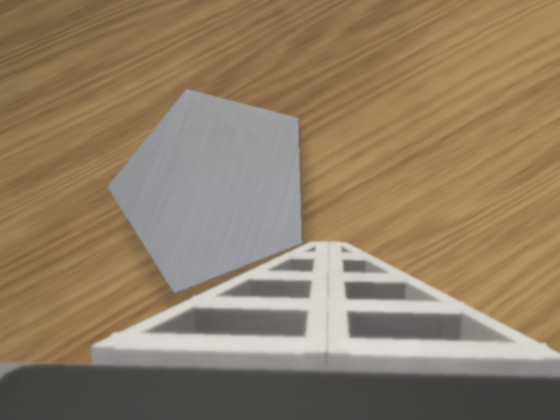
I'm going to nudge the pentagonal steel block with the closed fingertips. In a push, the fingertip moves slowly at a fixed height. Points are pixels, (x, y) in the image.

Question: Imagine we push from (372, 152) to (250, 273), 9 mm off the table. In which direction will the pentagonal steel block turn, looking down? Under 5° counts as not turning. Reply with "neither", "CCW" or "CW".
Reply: CW
